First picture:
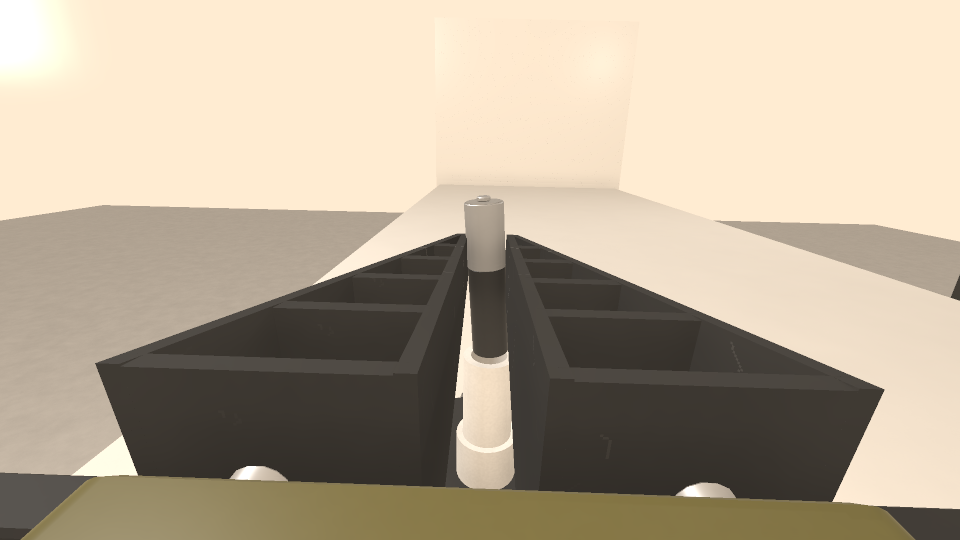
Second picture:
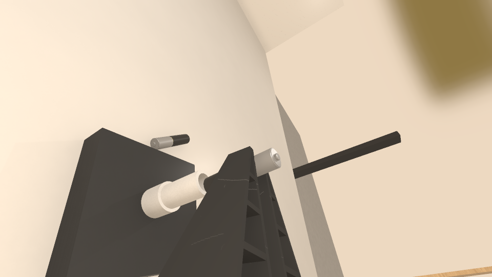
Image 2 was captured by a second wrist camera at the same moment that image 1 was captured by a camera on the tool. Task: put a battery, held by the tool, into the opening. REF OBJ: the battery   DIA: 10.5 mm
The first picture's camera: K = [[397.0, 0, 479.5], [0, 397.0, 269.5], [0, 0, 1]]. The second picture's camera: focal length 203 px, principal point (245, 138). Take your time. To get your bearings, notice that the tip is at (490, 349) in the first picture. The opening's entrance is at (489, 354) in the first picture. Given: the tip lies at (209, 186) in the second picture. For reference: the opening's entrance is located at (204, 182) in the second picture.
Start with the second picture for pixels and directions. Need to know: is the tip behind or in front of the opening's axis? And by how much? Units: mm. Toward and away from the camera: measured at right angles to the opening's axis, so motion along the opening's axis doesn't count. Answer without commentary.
In front, 2.6 mm
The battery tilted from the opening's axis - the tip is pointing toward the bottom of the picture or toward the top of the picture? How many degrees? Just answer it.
Down, 1.7°
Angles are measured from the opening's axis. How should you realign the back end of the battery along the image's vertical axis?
Tilt it down
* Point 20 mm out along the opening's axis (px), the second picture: (232, 170)
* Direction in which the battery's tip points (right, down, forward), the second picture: [-0.81, 0.42, 0.41]
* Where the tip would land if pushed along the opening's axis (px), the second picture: (204, 188)
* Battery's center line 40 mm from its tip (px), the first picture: (484, 216)
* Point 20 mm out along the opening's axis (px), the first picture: (491, 294)
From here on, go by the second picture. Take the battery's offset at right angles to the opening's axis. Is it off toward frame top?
No
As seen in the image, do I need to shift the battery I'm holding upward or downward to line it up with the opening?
upward
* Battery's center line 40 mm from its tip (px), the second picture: (269, 160)
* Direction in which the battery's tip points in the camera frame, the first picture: [0.05, 0.95, 0.32]
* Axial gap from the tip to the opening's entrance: 4.0 mm
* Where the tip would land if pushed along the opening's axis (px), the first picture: (490, 361)
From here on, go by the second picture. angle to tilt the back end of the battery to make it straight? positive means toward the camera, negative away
-4.0°
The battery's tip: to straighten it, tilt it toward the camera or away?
Toward, by 4.0°.
